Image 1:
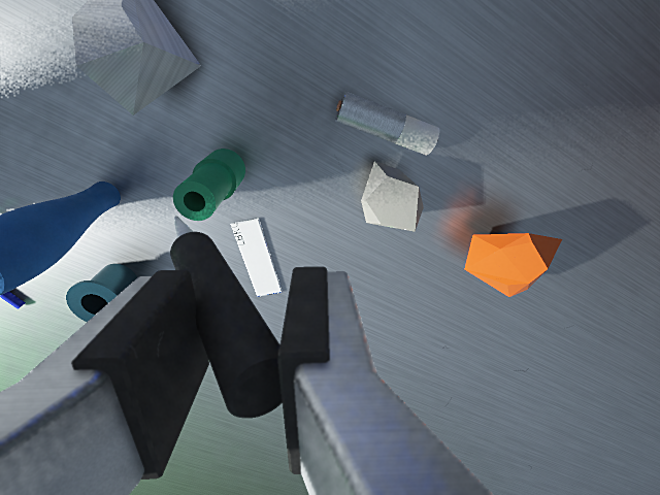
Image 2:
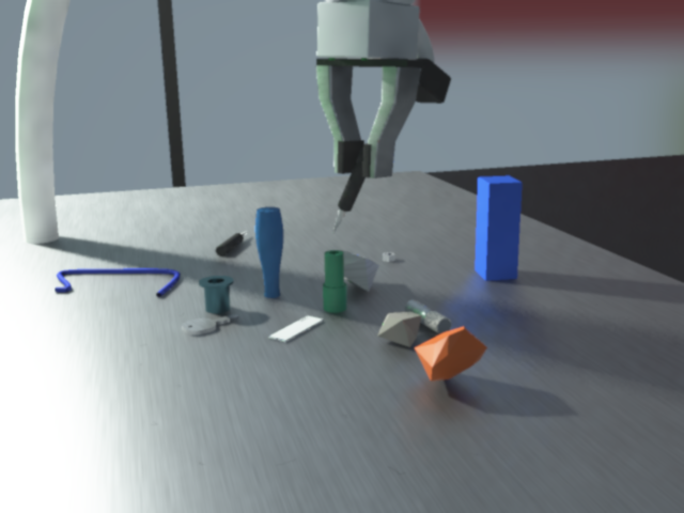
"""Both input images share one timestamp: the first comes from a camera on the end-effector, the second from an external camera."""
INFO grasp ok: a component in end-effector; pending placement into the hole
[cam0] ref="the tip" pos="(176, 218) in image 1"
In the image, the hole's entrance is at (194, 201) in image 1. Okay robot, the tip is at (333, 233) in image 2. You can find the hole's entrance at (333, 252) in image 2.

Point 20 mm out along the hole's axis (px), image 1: (175, 221)
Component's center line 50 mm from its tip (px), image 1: (211, 286)
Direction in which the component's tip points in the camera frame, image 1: [-0.52, -0.41, 0.76]
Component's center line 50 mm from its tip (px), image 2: (353, 187)
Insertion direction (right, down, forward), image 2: [0.02, 0.96, 0.27]
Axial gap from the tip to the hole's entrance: 17 mm
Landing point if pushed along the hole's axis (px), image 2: (333, 252)
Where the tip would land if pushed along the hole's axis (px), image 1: (192, 201)
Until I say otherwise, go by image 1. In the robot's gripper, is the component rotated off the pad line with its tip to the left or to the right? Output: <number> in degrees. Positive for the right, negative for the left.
-30
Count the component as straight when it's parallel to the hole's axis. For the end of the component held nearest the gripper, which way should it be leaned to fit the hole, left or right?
left
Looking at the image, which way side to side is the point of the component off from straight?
Left
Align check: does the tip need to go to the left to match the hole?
No
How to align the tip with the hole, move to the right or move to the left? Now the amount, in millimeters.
Right, 1 mm
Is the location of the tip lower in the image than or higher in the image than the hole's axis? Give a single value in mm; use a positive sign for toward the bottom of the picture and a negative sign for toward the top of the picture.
0
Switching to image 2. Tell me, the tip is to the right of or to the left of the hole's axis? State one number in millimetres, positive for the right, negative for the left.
0
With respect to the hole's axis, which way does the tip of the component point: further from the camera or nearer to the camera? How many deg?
Further, 22°
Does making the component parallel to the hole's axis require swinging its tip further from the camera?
No
